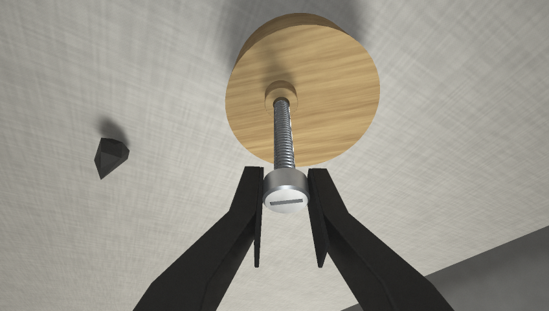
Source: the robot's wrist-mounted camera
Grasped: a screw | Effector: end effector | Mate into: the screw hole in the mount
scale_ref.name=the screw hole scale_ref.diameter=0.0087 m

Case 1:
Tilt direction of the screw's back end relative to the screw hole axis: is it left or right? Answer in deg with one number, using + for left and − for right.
1.1
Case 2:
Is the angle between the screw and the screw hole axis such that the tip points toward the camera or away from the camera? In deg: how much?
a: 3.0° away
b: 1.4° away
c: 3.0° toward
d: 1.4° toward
c
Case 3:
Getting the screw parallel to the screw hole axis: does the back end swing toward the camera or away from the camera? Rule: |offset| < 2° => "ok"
toward
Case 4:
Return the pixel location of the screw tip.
(281, 106)
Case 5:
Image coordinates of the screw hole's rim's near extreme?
(280, 96)
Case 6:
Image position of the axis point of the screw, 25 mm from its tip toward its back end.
(283, 137)
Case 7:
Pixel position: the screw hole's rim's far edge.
(282, 112)
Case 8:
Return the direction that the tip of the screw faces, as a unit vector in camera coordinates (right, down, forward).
[-0.02, -0.70, 0.72]
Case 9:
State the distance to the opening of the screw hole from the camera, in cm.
11.1 cm
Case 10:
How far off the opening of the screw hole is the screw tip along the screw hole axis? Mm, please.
2 mm
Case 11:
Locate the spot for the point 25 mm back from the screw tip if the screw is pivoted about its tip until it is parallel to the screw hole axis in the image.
(284, 135)
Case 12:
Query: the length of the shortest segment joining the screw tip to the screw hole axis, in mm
0 mm
